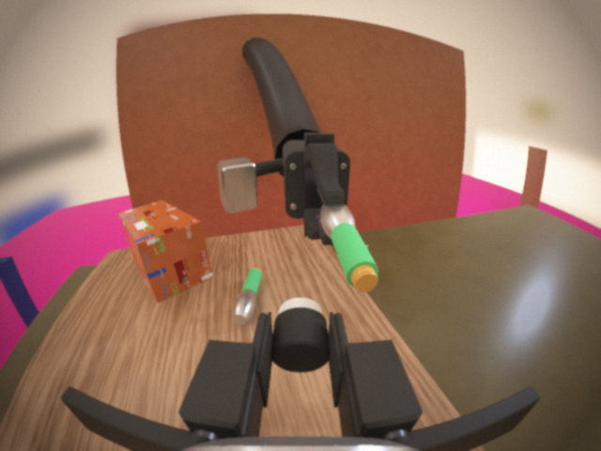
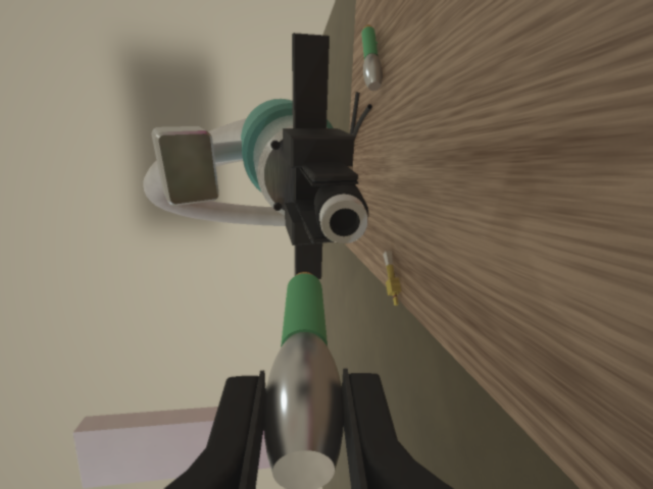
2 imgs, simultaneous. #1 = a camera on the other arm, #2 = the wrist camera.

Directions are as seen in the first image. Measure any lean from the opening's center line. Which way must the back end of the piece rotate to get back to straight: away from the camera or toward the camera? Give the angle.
Away from the camera, 2°
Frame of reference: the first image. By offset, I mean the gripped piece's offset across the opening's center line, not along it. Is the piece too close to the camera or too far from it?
Too close
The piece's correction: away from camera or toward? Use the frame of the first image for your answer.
Away from the camera.
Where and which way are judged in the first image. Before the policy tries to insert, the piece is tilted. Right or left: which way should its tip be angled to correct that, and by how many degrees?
Left, 5 degrees
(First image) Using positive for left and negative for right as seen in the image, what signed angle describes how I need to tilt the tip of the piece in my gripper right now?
5°
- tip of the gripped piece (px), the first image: (366, 283)
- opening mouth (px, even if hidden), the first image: (300, 312)
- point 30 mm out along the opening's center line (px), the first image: (300, 270)
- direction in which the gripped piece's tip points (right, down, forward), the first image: [0.08, 0.46, -0.88]
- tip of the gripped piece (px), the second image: (304, 282)
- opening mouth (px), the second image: (344, 222)
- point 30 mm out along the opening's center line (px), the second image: (357, 262)
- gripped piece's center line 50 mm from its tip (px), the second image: (304, 374)
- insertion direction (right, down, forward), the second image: [-0.07, -0.45, 0.89]
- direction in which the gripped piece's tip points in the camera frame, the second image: [-0.06, -0.37, 0.93]
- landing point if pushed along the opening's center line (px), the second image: (304, 281)
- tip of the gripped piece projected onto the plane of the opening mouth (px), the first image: (366, 284)
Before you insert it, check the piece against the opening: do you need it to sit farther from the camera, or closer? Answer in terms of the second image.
Closer
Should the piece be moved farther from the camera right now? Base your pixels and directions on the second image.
No
